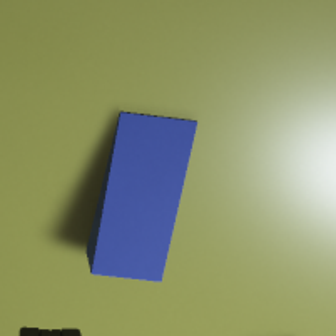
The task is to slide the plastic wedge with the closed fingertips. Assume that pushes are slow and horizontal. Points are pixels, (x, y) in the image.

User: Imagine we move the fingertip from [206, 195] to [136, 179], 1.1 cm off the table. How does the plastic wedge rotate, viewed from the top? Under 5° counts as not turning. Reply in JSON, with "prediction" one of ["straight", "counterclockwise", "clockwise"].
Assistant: {"prediction": "counterclockwise"}

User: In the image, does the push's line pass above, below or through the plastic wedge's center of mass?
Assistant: Above it

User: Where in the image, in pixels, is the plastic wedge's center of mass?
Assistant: [134, 216]
